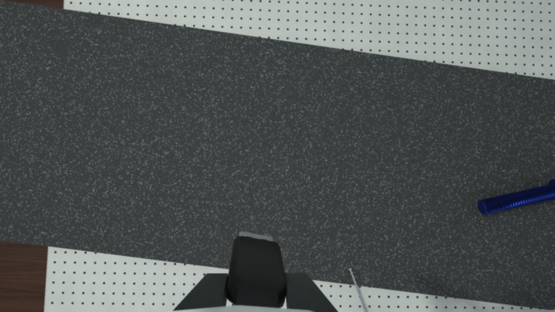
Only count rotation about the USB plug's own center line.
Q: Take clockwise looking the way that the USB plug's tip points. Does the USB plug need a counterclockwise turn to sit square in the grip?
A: yes

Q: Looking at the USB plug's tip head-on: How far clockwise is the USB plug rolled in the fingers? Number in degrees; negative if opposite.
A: -11

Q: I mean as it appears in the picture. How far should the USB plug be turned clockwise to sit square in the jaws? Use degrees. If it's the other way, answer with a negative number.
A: -11
